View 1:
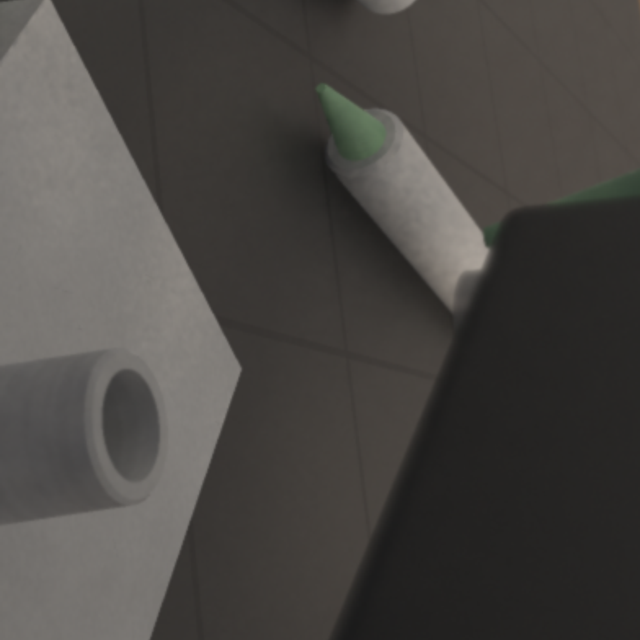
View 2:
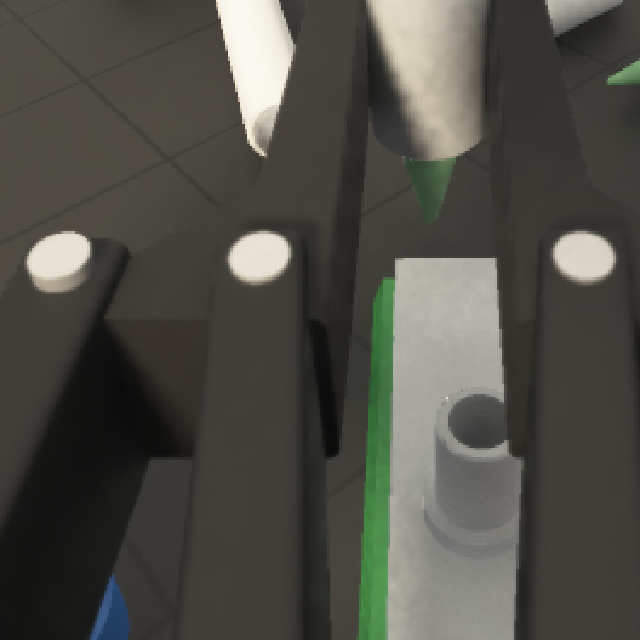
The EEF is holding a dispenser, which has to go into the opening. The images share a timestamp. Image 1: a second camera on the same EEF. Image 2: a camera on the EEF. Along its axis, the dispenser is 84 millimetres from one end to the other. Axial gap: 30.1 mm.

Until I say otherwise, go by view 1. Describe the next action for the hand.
Swing the dispenser's tail end 2° to the far side, pivoting on its tip. Shift the dispenser 10.9 mm toward the bottom of the picture and 2.2 mm to the near side. Then slide it straight in.
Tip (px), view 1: (486, 237)
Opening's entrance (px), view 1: (132, 425)
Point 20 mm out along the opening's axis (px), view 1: (375, 388)
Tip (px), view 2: (430, 218)
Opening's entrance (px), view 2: (480, 421)
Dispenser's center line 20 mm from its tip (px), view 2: (428, 97)
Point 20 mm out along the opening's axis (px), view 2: (484, 320)
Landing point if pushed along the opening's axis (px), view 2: (430, 372)
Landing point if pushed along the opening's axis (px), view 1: (128, 291)

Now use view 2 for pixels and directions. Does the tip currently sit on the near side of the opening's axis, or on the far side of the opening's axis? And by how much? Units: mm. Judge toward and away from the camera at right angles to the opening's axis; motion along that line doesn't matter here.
Far side, 8.3 mm
